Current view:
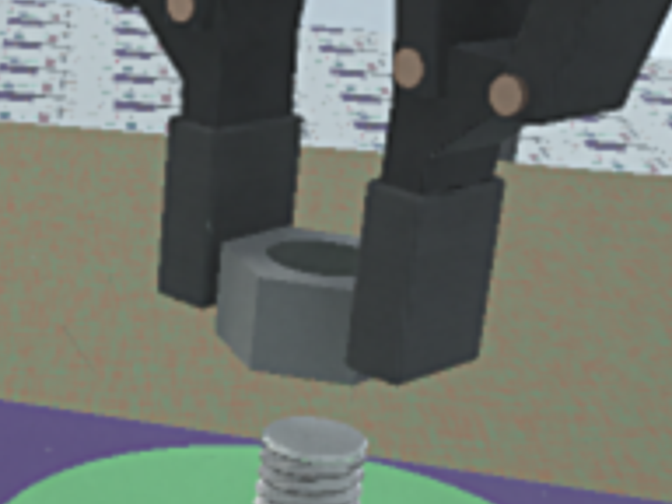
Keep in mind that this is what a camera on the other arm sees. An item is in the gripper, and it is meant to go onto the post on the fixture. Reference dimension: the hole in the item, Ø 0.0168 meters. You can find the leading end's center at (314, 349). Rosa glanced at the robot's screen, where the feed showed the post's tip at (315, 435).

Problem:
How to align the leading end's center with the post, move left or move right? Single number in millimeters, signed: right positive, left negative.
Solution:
1.5

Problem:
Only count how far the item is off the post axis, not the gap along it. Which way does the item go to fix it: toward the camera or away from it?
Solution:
Toward the camera, 4.1 mm.

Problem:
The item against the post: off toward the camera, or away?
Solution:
away

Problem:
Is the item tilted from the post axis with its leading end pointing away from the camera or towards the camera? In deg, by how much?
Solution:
0°

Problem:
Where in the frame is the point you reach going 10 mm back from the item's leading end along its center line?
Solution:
(322, 282)

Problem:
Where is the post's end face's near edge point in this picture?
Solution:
(313, 454)

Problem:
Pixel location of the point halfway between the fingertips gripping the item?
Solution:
(314, 325)

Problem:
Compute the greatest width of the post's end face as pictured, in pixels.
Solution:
99 px

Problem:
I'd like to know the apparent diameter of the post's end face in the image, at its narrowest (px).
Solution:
37 px

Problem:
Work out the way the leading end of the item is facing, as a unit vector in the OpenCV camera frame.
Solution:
[-0.10, 0.86, 0.49]

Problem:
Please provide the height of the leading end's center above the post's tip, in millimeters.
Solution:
11.6 mm

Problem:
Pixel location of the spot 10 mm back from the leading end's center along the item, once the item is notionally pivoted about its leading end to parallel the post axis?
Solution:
(322, 282)

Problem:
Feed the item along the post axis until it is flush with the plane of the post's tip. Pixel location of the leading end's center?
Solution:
(306, 424)
